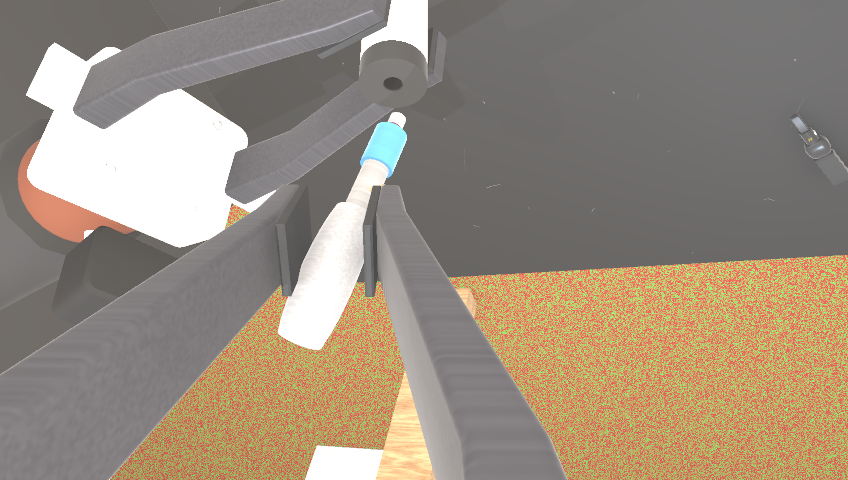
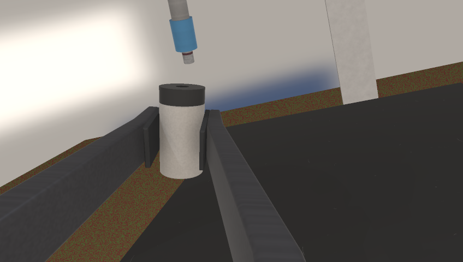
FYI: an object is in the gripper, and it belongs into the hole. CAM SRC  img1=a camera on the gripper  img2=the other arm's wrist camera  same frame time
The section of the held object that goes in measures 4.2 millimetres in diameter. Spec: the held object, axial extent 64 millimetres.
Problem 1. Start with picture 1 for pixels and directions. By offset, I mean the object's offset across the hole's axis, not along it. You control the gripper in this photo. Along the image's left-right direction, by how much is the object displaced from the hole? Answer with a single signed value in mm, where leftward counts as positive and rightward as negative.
-1.8 mm
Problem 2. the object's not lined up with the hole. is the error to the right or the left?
to the right
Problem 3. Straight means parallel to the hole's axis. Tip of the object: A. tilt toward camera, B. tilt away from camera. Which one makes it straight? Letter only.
B
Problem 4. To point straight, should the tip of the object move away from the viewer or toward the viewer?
away
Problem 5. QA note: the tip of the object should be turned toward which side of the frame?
Left
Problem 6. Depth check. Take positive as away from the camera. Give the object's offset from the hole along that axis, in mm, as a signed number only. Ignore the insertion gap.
+1.9
